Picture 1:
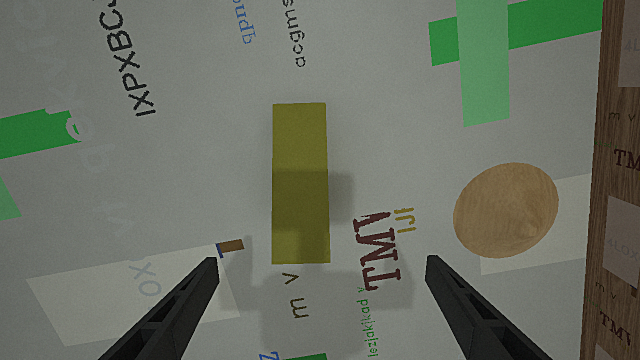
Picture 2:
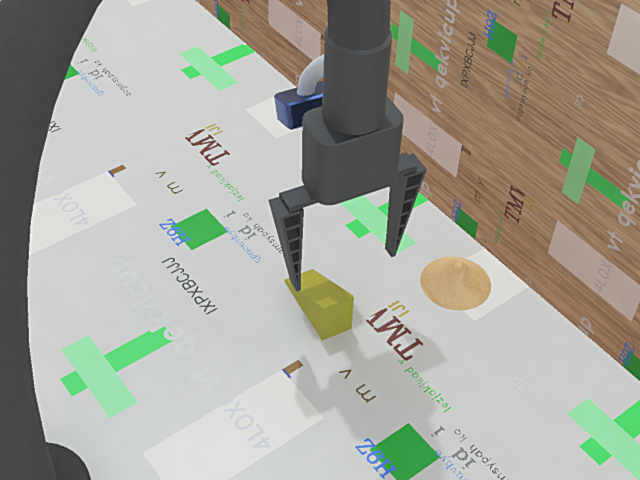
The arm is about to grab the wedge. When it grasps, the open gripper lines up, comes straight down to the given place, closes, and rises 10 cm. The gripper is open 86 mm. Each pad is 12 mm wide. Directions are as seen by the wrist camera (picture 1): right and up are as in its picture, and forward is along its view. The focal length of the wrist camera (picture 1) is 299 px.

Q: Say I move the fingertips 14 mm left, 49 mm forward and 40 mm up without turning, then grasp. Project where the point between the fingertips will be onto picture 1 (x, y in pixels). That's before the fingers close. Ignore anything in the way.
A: (297, 174)

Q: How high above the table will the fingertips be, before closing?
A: 11 mm

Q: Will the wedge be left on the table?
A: No.

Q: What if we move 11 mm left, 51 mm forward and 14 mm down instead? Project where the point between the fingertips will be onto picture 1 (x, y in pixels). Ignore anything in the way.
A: (302, 267)

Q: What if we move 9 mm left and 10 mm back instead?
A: (297, 276)

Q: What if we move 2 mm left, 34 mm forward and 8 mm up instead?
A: (318, 234)
